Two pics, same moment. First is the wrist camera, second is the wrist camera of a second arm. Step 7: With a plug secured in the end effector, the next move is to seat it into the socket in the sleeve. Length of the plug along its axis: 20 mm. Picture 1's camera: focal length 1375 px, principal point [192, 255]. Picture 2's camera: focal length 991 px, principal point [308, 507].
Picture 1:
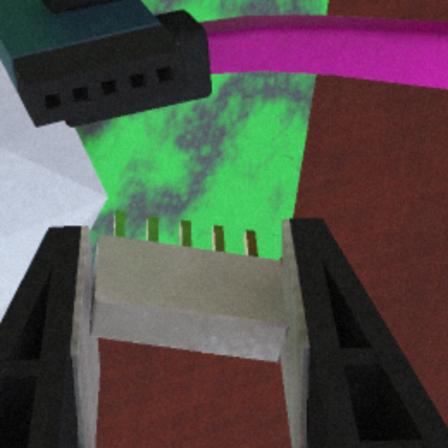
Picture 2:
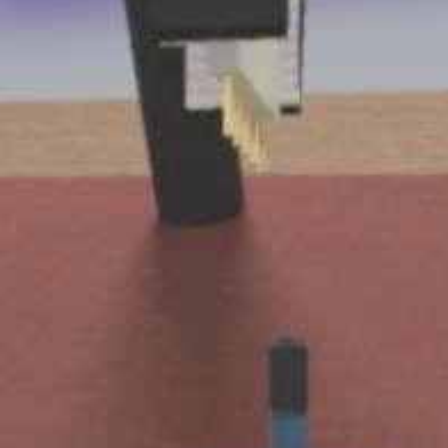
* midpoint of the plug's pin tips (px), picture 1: [185, 224]
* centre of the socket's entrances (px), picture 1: [109, 88]
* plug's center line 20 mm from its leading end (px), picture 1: [188, 331]
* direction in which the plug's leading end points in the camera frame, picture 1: [-0.02, -0.52, 0.85]
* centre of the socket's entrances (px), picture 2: [287, 341]
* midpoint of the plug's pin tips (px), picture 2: [246, 155]
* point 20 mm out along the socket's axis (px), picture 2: [286, 200]
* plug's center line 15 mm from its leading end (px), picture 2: [245, 50]
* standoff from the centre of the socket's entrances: 26.0 mm
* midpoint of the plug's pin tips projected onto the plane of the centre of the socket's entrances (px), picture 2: [248, 342]
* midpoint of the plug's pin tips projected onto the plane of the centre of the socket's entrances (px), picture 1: [122, 128]

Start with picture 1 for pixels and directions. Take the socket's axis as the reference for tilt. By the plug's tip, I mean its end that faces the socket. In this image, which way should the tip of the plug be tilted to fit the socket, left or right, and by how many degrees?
Left, 16 degrees

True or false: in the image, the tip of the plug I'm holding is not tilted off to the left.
True

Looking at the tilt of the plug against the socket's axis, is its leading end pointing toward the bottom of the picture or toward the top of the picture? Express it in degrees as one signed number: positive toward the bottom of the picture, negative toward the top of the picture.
-2

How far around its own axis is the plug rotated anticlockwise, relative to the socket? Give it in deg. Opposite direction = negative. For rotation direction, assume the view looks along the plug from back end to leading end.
-17

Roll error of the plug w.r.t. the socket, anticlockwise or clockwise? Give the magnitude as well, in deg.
clockwise, 17°

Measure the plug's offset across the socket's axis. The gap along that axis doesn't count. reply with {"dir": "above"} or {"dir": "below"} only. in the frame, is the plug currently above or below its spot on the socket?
{"dir": "below"}

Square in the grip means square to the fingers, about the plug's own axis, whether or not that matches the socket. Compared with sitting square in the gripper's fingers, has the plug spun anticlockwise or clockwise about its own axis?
clockwise

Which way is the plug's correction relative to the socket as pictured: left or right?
Left

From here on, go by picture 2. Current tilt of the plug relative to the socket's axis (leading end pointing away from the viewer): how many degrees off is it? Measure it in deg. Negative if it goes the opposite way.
-16

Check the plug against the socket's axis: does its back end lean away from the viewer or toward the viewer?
away

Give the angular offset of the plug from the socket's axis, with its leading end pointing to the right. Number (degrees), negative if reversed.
0
